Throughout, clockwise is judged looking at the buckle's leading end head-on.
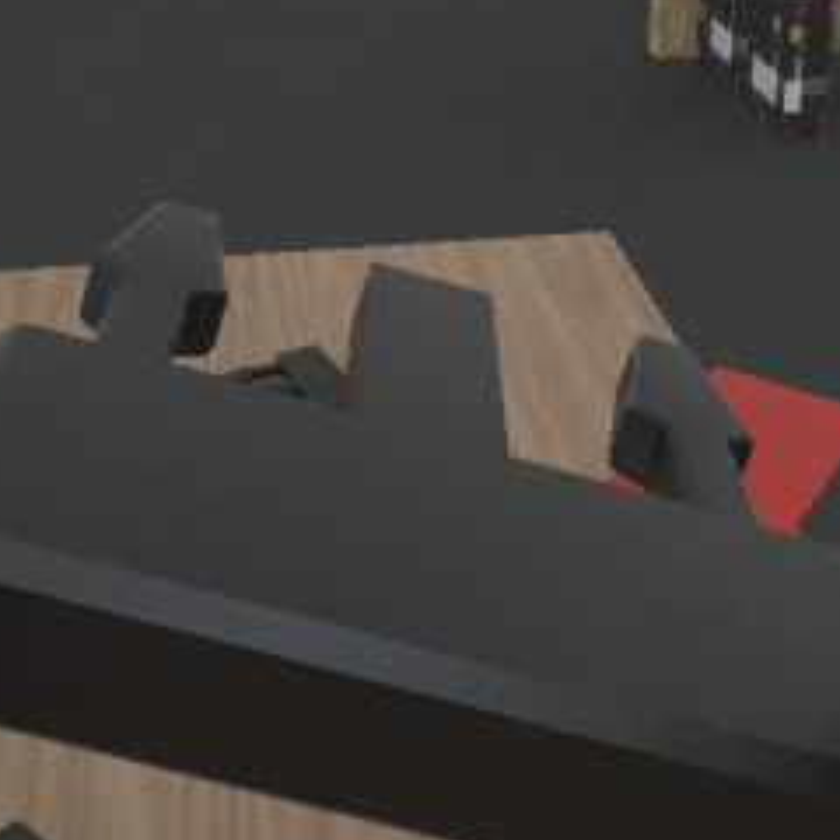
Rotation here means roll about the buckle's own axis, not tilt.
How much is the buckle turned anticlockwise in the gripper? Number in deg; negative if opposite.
17

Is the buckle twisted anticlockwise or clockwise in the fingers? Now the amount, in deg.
anticlockwise, 17 deg
